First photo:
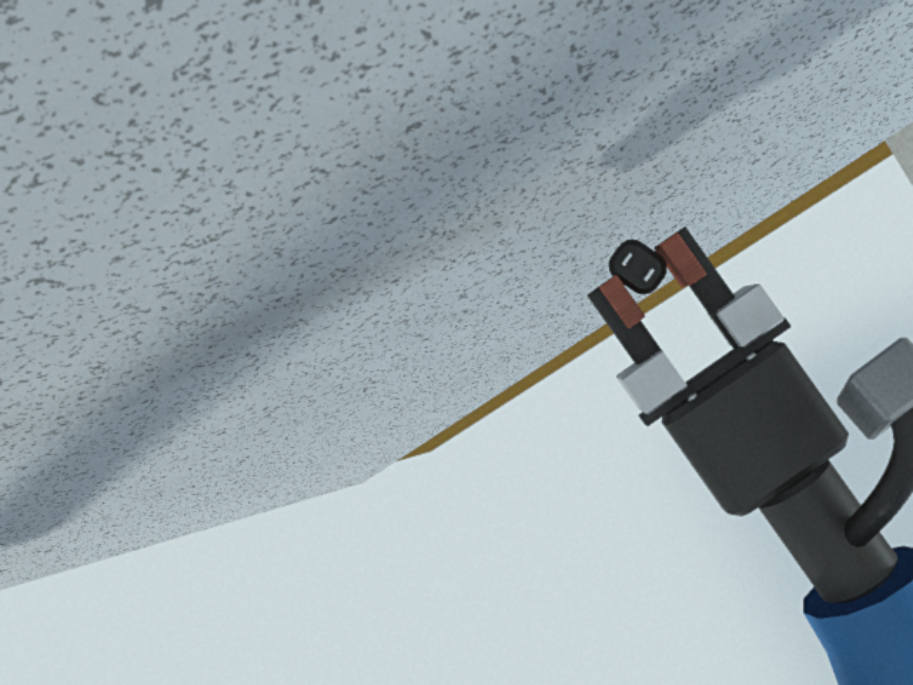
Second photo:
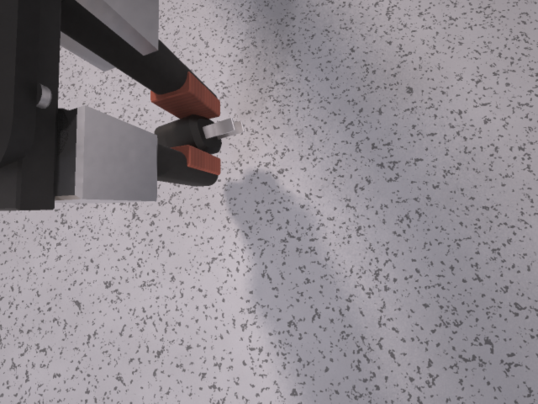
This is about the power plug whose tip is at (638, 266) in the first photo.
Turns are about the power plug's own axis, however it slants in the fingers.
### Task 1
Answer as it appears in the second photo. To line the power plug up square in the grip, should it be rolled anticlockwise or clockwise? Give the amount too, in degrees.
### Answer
19 deg clockwise
